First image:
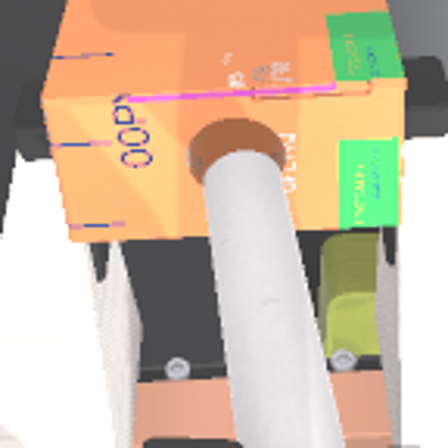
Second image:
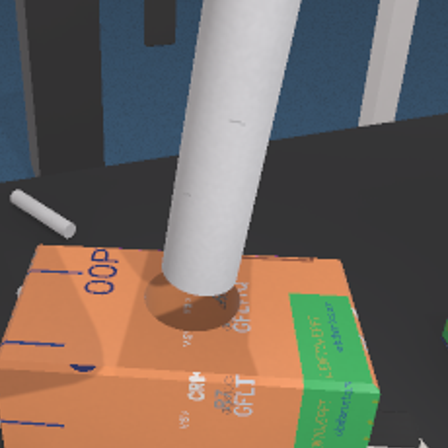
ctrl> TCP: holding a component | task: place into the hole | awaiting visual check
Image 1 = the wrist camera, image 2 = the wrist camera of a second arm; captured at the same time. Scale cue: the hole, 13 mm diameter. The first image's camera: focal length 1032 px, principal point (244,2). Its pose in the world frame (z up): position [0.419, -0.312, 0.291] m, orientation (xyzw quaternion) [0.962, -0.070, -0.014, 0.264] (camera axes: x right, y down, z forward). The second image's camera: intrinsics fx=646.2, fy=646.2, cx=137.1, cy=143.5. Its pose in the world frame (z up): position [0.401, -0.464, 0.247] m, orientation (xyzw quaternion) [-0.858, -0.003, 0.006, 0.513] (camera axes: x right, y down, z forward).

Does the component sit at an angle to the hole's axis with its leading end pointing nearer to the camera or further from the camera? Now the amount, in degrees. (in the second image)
0°
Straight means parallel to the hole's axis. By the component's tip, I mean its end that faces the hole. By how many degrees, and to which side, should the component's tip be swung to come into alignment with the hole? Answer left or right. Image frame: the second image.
6 degrees, right
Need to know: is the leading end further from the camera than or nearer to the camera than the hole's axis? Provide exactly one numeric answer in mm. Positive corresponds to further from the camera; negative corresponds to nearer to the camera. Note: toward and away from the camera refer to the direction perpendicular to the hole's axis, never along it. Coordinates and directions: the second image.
0.0
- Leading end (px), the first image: (242,182)
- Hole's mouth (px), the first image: (236,158)
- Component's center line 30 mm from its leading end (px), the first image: (278,377)
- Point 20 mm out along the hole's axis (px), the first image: (236,271)
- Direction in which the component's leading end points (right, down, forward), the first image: [-0.12, -0.50, 0.86]
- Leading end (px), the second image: (199,270)
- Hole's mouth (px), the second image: (192,296)
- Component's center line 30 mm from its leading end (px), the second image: (240,57)
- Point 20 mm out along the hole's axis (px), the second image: (197,169)
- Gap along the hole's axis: 4.7 mm
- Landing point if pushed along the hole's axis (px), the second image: (197,297)
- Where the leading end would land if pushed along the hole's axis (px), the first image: (242,158)
